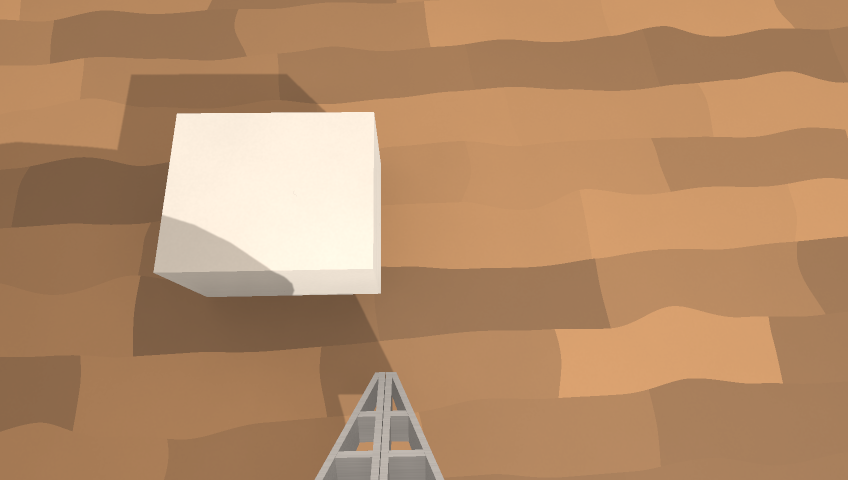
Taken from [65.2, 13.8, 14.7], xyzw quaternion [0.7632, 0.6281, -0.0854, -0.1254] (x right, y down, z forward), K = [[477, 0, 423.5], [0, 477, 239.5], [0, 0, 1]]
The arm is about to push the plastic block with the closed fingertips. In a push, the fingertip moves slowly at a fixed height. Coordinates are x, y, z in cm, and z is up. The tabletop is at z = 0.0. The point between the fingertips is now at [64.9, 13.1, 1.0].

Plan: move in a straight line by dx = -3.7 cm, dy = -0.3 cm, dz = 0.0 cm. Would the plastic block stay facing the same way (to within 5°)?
No

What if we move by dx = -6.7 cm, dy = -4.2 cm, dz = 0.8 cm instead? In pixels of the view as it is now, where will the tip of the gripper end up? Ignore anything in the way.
[203, 175]
